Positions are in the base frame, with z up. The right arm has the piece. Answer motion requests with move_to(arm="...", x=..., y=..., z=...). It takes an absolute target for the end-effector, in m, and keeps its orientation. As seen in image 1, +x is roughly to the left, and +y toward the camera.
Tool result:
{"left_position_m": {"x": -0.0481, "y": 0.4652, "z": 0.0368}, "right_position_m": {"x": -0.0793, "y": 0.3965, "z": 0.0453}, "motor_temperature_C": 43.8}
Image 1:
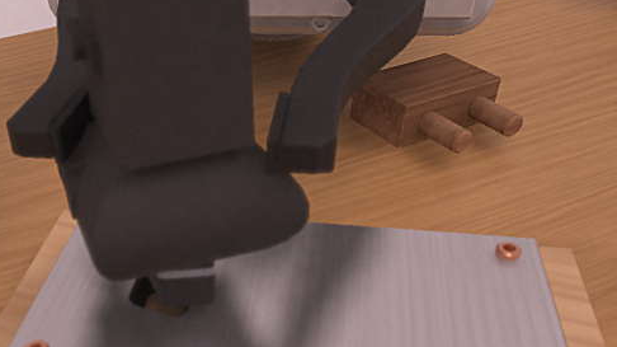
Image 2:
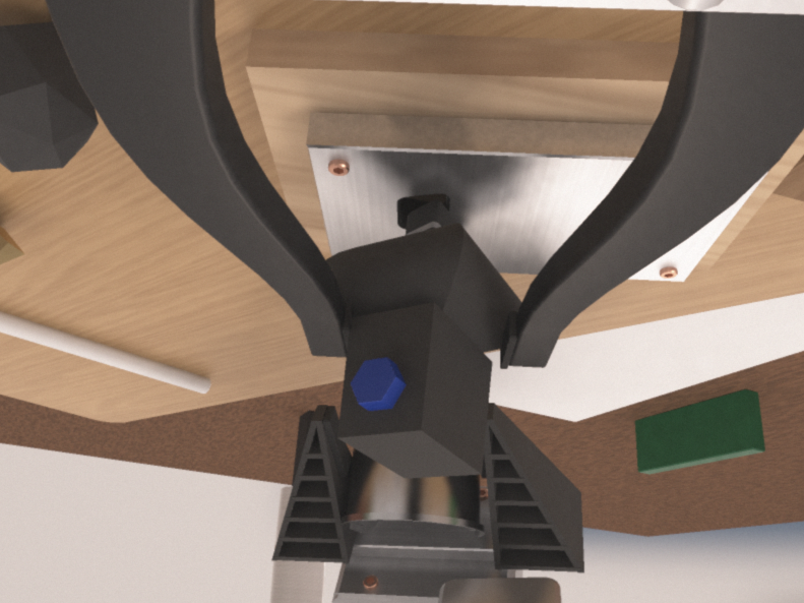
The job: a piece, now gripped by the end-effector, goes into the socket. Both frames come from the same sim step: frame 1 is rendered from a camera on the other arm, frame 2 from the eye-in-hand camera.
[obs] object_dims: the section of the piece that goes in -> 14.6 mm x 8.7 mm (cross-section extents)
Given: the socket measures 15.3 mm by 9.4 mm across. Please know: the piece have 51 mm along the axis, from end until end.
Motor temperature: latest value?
43.8 C
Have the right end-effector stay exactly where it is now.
move_to(arm="right", x=-0.0793, y=0.3965, z=0.0453)
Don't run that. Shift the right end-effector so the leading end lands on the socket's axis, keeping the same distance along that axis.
move_to(arm="right", x=-0.0771, y=0.3942, z=0.0453)
